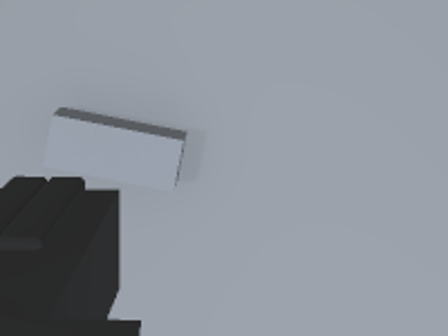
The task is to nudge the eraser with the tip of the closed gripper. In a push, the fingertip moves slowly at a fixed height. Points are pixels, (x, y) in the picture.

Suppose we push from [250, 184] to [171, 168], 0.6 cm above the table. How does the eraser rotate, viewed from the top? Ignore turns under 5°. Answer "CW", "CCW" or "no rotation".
no rotation
